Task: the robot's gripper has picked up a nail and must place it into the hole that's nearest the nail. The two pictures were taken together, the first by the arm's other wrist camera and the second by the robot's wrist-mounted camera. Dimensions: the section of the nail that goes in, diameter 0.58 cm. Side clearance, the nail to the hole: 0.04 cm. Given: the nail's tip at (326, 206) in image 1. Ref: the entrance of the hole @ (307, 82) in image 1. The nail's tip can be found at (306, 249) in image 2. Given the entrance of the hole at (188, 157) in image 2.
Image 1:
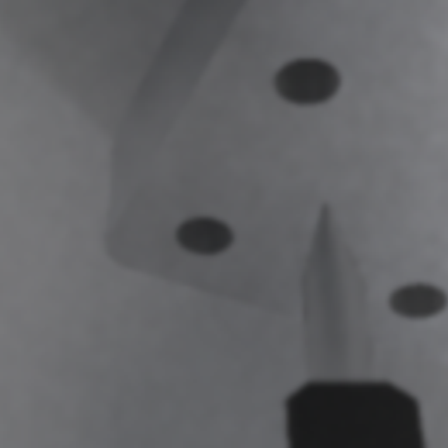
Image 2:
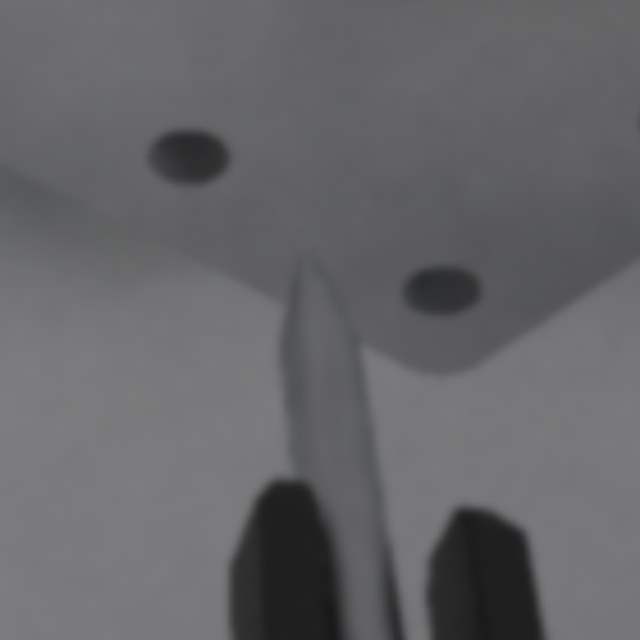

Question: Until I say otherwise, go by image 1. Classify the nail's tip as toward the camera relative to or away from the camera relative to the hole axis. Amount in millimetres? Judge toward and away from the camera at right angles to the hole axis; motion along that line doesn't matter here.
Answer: away, 8.6 mm
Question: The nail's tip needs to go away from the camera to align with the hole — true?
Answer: no
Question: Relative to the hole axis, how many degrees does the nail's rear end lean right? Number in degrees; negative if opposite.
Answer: 0
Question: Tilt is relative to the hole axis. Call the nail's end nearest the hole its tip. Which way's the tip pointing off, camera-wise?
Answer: Toward the camera.
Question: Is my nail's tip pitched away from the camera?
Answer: No.
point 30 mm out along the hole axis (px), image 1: (328, 341)
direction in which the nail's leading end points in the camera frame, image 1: [0.11, -0.66, 0.75]
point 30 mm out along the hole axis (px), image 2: (191, 499)
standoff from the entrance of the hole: 8.6 mm
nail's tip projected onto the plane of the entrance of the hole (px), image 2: (300, 163)
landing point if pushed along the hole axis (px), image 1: (320, 142)
